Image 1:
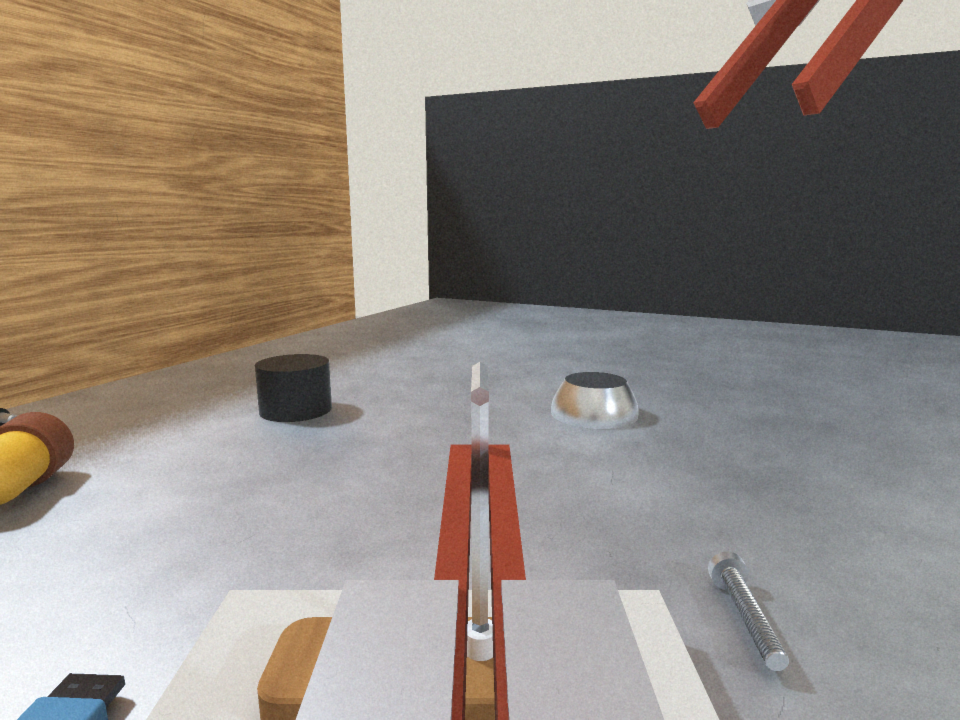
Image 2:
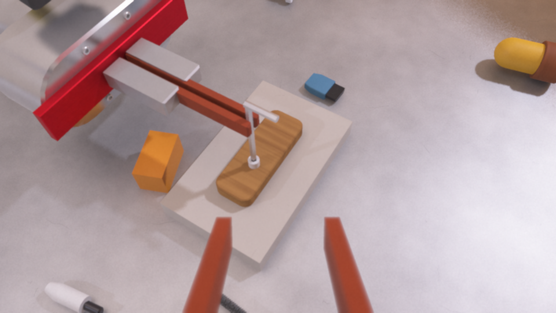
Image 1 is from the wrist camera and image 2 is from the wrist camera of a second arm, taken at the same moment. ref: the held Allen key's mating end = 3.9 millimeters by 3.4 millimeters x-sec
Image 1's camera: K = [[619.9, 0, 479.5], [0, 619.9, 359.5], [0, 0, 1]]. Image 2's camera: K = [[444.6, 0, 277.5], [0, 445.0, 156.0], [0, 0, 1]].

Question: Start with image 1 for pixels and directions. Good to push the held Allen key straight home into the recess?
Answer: Yes. It's lined up and straight, so push it straight in.

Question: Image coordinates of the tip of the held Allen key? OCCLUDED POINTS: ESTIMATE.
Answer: (480, 620)

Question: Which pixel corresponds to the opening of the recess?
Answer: (480, 626)

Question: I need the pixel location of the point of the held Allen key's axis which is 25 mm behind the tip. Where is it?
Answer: (480, 515)

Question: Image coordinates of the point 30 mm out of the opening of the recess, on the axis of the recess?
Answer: (480, 499)

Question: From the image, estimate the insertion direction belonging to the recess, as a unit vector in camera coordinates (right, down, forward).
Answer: [0.00, 0.97, 0.24]

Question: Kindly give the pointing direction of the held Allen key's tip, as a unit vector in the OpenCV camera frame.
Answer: [0.00, 0.97, 0.24]

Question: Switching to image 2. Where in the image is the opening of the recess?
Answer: (253, 159)

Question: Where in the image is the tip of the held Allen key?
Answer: (253, 157)

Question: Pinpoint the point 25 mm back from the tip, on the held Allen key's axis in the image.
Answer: (251, 134)

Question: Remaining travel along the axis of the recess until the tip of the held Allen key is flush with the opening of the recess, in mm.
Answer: 2 mm

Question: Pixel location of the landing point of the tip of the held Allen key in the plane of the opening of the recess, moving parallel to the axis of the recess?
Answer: (253, 159)

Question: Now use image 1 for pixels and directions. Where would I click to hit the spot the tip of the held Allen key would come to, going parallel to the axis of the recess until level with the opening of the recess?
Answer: (480, 626)
